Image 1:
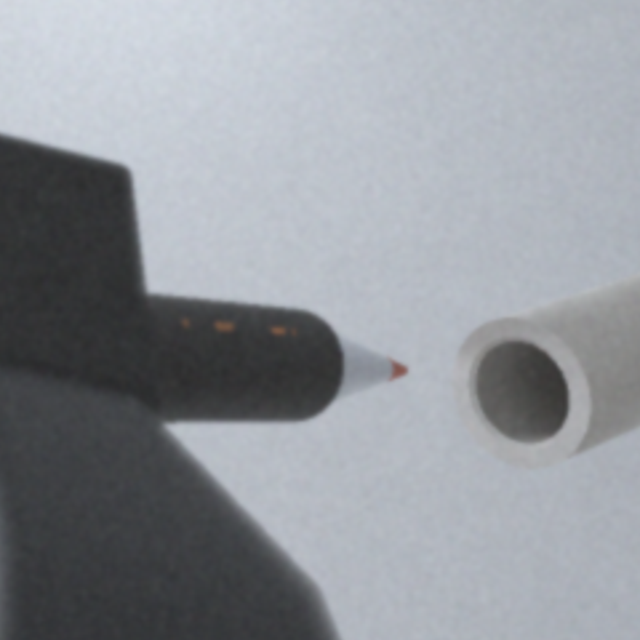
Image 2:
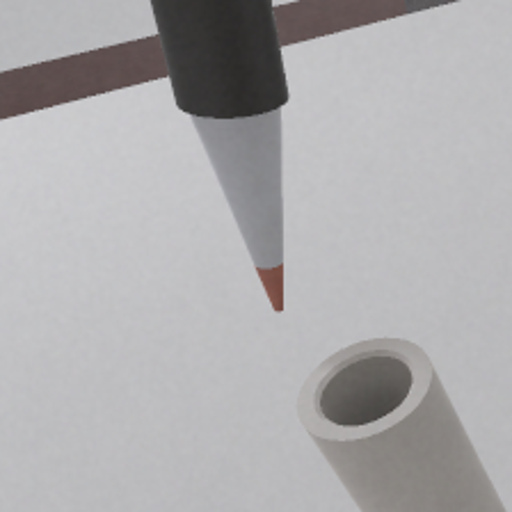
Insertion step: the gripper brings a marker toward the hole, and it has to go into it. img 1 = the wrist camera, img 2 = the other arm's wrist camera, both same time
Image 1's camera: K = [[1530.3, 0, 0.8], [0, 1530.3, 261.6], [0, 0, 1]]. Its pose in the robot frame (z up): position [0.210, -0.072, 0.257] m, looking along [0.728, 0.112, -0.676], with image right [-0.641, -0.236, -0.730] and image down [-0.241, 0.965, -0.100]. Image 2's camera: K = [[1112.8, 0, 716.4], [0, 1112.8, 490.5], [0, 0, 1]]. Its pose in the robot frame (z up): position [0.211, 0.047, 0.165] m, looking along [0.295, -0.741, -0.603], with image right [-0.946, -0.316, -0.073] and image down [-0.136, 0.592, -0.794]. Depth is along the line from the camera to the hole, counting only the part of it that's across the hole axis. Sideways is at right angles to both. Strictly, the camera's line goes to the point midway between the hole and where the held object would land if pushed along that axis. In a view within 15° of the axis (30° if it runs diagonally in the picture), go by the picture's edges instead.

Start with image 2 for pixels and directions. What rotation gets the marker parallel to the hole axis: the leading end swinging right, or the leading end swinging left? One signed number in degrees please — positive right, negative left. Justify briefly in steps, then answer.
Leading end at (278, 309)
30 mm back along its center line: (225, 62)
If it were straight, that would be at (144, 93)
The difference has a component of 86.6 px right
At about 9.87 px/mm, that's 86.6 / 9.87 = 8.8 mm
Its tail end leans asin(8.8 / 30) = 17° that way, so its leading end points left
So: +17
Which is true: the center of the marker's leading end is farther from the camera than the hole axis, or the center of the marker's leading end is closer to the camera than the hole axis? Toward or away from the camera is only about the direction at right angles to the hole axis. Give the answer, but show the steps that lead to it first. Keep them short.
Image 2: leading end at (278, 309), hole at (364, 387)
Image 1: leading end at (403, 370), hole at (518, 393)
Let g be the gap along the axis, d the offset away from image 2's camera, and s the offset to the right in image 2
s ≈ -4.0 mm
In image 2 it looks 13.0 mm out along the axis: 0.77 g + 0.64 d + 0.01 s = 13.0
In image 1 it looks -7.0 mm across the axis (down is positive): -0.97 d - 0.23 s = -7.0
Solving: g = 10.1 mm, d = 8.2 mm
So: farther
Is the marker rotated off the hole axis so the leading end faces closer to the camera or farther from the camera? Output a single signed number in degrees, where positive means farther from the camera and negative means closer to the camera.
-4
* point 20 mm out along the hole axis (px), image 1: (415, 432)
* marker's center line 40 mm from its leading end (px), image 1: (221, 361)
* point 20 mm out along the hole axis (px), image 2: (293, 266)
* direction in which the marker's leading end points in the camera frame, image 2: [-0.06, 0.77, 0.63]
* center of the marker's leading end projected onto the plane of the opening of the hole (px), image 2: (314, 367)
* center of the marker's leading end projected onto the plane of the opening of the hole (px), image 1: (455, 353)
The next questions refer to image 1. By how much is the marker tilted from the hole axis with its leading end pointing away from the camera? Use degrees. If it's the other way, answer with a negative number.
+15
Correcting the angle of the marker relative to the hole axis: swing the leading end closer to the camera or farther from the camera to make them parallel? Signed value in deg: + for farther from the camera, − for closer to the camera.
-15
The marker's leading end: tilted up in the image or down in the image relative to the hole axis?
down
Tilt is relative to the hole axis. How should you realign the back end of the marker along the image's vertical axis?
Tilt it down
